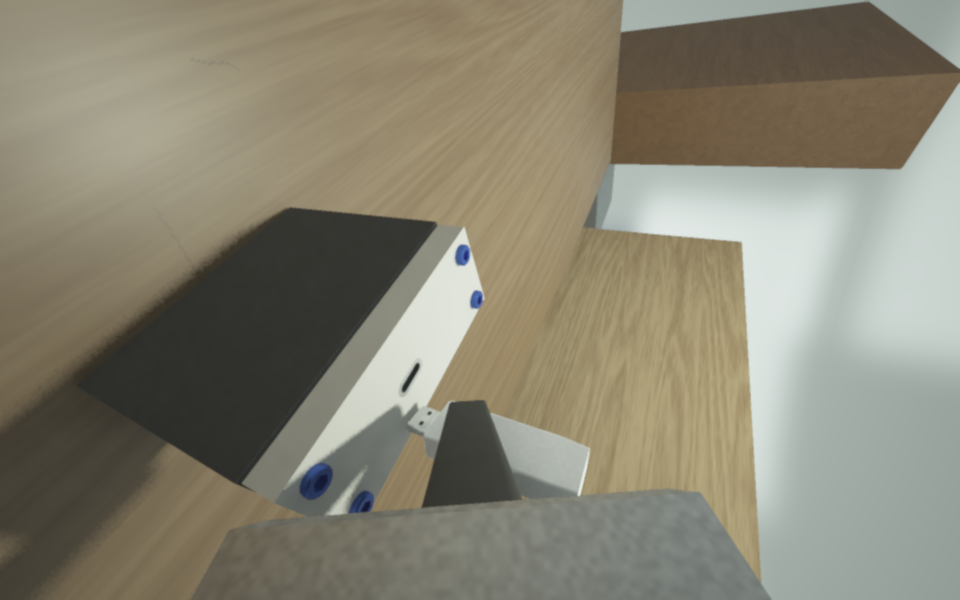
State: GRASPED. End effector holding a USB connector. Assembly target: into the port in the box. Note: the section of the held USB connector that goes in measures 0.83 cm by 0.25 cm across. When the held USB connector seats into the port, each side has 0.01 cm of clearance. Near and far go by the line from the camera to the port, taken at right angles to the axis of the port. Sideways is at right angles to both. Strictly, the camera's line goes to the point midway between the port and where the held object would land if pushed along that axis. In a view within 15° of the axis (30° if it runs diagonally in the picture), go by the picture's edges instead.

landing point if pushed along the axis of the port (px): (410, 416)
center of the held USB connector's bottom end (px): (415, 417)
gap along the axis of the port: 1 mm
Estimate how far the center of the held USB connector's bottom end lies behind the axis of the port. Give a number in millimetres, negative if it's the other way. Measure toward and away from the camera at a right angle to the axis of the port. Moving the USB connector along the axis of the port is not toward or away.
7
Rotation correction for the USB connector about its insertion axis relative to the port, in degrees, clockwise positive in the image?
-23
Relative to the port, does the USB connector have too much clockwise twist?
Yes.
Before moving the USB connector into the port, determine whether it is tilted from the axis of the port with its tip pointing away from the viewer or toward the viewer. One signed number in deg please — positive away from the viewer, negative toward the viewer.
-1
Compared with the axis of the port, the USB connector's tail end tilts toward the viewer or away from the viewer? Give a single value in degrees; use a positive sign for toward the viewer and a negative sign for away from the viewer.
-1
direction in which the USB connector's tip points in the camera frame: [-0.90, -0.18, 0.39]
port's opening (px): (410, 377)
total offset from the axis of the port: 11 mm
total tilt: 1 degree
